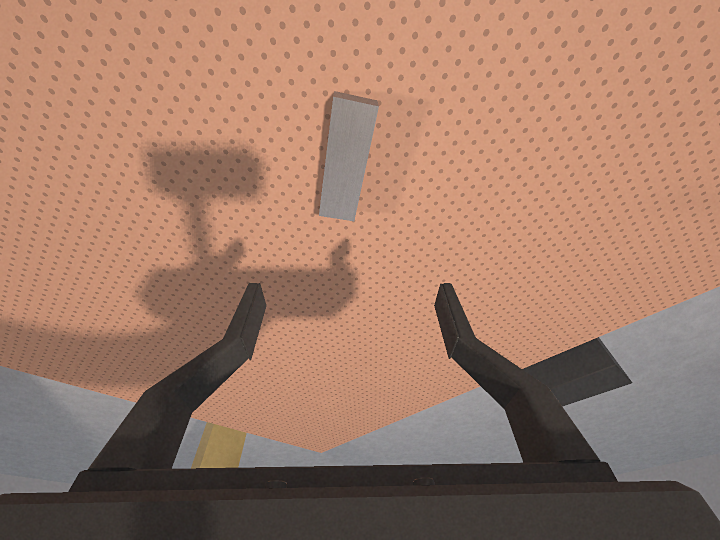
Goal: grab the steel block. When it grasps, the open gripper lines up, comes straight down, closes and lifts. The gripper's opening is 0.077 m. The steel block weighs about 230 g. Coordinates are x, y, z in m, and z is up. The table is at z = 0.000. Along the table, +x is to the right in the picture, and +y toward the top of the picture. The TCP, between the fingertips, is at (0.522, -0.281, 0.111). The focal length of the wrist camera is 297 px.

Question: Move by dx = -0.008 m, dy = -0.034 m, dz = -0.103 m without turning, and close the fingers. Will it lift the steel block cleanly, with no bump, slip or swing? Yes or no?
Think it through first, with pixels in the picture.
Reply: Open fingertips: (292, 227) and (391, 228)
Their height above the table: 0.007 m
Way in: clear.
Between the pads: nothing. They close 0.003 m to the side of it.
Answer: No
